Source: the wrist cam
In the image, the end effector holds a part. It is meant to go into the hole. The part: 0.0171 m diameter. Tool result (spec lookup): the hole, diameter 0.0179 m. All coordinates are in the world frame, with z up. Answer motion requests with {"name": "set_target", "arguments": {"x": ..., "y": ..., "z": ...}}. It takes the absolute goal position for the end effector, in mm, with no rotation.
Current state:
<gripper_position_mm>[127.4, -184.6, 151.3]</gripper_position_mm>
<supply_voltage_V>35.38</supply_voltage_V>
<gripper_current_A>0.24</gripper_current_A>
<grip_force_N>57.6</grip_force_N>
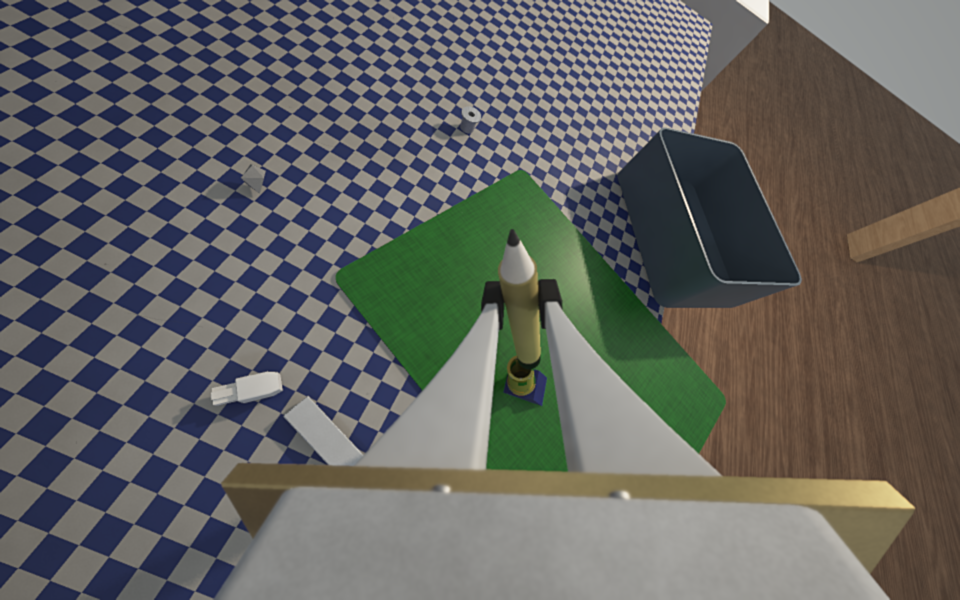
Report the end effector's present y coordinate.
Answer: -184.6 mm
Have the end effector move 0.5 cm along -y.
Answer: {"name": "set_target", "arguments": {"x": 127.4, "y": -189.6, "z": 151.3}}
